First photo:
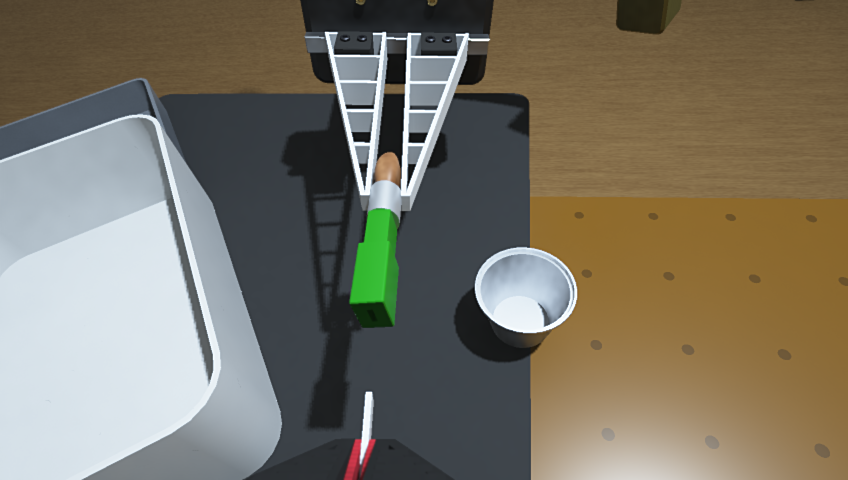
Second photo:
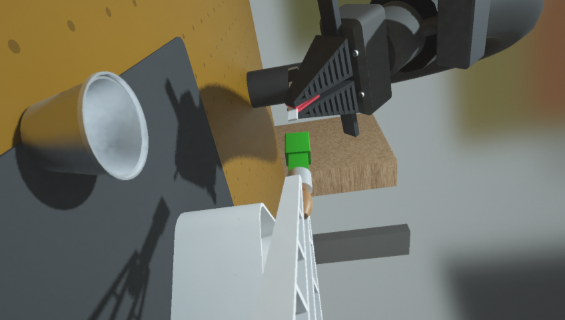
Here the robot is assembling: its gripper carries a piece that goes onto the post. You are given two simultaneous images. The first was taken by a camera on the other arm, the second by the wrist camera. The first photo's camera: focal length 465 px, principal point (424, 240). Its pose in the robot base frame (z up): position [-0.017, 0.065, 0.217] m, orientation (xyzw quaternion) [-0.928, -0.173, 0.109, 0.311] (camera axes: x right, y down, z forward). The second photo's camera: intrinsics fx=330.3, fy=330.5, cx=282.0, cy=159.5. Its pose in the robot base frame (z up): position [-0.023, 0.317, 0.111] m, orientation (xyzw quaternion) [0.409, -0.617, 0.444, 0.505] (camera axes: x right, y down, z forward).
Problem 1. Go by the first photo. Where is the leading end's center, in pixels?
(372, 315)
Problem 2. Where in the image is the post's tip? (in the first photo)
(369, 396)
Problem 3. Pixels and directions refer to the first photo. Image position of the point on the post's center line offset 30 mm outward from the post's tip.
(377, 298)
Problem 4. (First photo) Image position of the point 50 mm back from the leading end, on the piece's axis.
(386, 189)
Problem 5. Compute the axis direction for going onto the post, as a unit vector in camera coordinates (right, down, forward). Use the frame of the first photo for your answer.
[0.00, 0.76, -0.65]
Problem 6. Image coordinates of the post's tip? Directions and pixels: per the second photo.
(292, 119)
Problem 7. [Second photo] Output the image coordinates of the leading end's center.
(297, 138)
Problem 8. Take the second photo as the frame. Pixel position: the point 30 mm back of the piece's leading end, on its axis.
(298, 168)
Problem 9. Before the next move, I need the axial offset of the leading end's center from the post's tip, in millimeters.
22.2 mm
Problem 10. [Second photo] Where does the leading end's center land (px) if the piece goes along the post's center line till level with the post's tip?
(297, 119)
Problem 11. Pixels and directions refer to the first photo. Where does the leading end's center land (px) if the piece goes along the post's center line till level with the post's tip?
(366, 392)
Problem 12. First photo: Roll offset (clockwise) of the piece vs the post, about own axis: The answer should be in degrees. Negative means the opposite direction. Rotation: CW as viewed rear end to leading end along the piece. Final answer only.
10
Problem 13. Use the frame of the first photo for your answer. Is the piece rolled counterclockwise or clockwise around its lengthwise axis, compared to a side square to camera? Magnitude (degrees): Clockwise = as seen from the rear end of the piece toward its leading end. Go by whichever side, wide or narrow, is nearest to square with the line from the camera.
Clockwise, 17°
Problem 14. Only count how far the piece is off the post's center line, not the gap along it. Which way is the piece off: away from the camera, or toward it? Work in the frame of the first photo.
toward
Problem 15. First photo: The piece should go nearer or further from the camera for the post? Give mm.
Further, 2.9 mm.
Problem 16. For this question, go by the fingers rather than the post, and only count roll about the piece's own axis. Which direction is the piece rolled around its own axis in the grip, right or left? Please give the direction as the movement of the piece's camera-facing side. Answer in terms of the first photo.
Left
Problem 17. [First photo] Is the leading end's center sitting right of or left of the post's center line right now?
Left
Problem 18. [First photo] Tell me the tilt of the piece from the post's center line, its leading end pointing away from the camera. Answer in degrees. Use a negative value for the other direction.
2
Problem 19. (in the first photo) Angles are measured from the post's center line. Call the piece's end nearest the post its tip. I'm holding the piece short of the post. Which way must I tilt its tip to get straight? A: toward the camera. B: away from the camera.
A
